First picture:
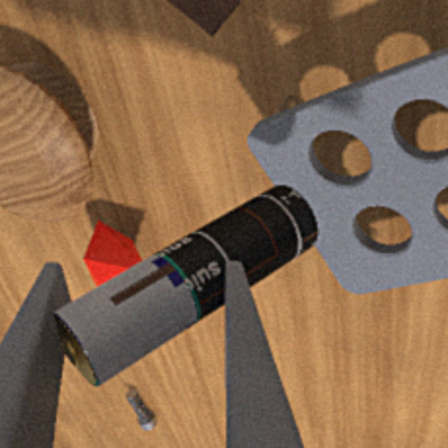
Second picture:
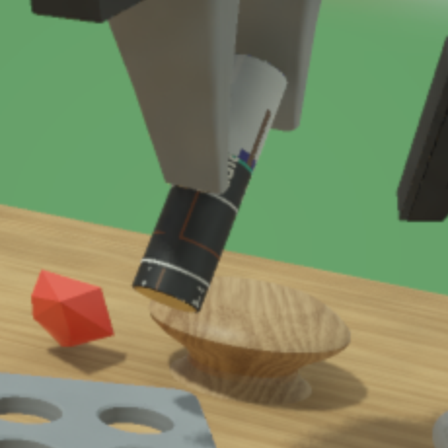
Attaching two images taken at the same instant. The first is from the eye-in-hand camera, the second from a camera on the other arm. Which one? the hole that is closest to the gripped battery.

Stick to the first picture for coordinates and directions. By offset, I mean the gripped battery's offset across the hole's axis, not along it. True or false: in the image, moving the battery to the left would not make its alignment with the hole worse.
False

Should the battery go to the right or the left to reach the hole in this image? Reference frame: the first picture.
The right
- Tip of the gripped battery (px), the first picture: [292, 216]
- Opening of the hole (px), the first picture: [339, 159]
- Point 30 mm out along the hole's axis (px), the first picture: [308, 223]
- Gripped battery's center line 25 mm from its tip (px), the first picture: [217, 262]
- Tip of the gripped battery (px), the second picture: [165, 300]
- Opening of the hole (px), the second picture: [136, 417]
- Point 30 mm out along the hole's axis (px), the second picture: [153, 302]
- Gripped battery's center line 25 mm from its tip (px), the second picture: [200, 209]
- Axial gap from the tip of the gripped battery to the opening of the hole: 30 mm
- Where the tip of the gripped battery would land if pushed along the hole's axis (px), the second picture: [148, 414]
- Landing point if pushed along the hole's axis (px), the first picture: [325, 153]
